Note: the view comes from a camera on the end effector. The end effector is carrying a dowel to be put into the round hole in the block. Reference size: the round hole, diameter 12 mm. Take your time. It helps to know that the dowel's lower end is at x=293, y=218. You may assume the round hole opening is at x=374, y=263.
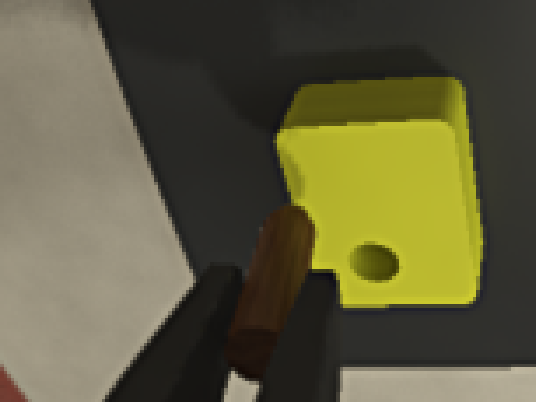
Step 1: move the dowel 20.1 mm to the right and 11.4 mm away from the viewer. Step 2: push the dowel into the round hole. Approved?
No. Swing the dowel's tail end 4° to the left and 15° away from the viewer, pivoting on its tip. Then make that move, and guide it straight in.

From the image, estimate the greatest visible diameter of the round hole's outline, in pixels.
52 px

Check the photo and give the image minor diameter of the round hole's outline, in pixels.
38 px

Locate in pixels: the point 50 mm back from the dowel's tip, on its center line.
x=259, y=352

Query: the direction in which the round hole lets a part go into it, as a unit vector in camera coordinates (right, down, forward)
[0.08, -0.69, 0.72]

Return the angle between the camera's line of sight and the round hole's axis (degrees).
43°

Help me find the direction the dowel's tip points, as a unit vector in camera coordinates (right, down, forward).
[-0.07, -0.51, 0.85]

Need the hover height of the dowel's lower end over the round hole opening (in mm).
6.1 mm

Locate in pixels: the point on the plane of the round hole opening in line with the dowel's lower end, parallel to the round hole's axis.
x=299, y=200

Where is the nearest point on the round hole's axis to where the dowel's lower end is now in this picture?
x=369, y=281
